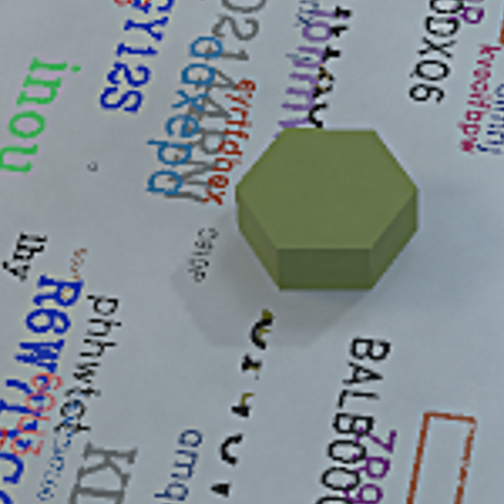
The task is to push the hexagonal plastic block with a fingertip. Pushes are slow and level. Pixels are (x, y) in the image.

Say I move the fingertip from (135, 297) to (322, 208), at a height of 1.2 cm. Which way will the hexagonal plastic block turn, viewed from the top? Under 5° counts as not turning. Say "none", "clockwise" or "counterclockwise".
none

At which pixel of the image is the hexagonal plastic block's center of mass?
(327, 208)
